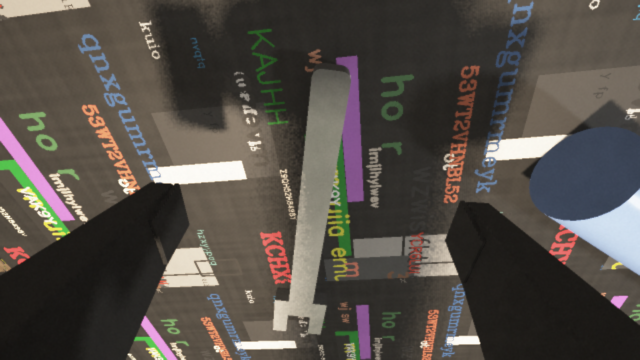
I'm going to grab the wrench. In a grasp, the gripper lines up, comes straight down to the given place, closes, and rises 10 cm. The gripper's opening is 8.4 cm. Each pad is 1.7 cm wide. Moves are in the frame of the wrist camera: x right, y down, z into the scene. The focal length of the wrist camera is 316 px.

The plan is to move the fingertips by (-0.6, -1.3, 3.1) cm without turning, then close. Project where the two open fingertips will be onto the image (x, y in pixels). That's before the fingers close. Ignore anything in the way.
(204, 166) and (406, 178)

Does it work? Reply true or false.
false

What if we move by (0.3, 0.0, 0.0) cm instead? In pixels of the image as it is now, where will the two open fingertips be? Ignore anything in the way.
(194, 204) and (460, 221)

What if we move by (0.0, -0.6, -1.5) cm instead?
(161, 186) and (474, 206)
